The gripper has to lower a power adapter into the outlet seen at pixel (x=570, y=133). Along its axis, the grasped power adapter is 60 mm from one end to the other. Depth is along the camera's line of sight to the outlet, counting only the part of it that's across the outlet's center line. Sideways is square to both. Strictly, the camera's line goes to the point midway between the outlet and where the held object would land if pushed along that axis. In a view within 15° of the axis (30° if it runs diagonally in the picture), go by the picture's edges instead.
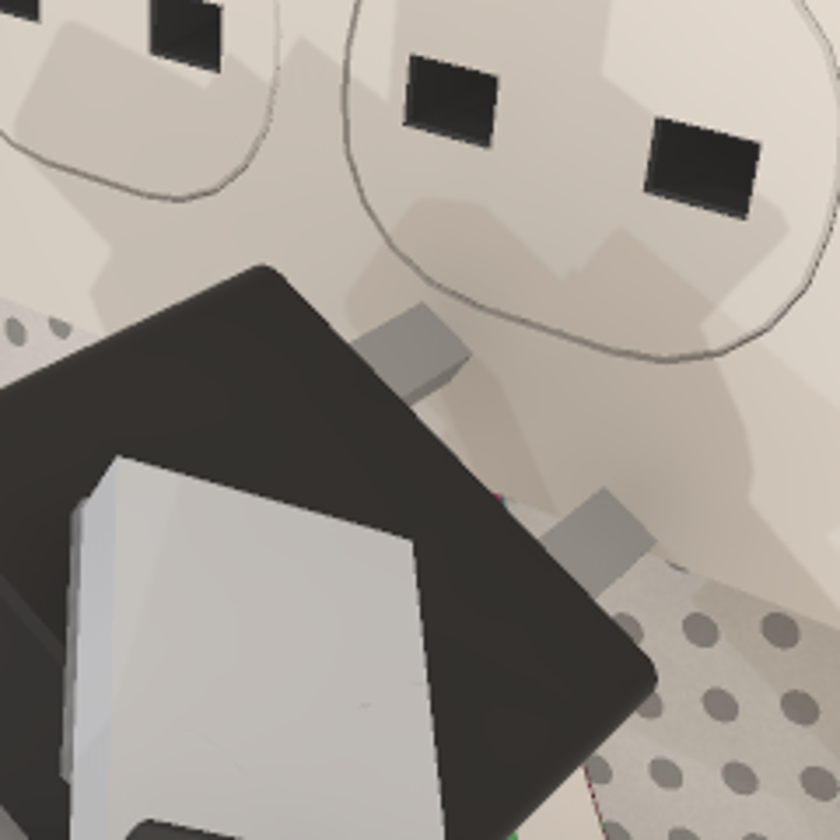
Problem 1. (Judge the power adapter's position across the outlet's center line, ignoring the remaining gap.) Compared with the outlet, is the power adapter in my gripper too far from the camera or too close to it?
It's too far from the camera.
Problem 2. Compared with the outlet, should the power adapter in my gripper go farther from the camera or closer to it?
It should go closer to the camera.
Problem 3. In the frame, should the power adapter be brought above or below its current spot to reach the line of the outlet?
Above
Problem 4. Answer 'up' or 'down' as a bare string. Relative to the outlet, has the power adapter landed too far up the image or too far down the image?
down
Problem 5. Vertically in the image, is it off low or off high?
Low
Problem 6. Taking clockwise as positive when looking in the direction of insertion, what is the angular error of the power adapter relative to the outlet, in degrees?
29.4°
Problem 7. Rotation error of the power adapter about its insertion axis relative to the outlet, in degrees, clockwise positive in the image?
+29.4
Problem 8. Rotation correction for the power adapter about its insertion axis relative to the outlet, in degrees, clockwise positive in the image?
-29.4
